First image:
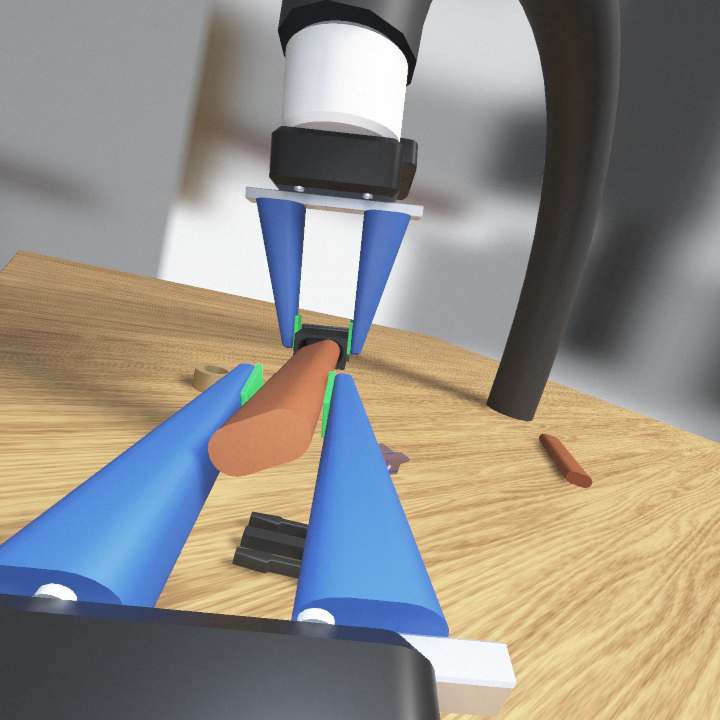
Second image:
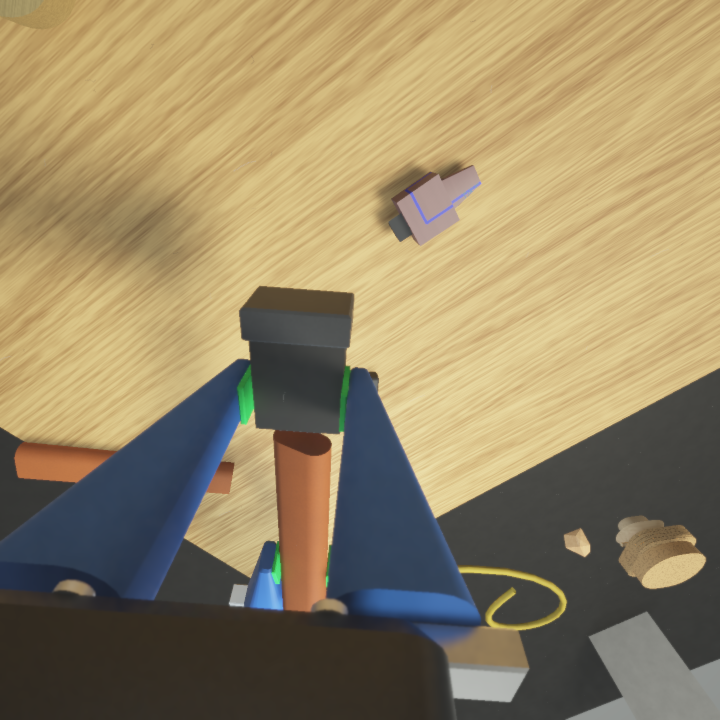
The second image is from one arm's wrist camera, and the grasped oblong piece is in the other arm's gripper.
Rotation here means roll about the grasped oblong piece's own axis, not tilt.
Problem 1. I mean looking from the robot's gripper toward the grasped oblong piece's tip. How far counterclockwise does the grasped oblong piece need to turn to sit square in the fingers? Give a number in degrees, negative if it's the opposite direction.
-25
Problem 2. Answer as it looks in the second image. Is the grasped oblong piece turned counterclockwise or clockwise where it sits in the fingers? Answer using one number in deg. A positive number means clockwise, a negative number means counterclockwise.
25
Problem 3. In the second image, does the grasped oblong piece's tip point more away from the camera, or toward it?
Toward
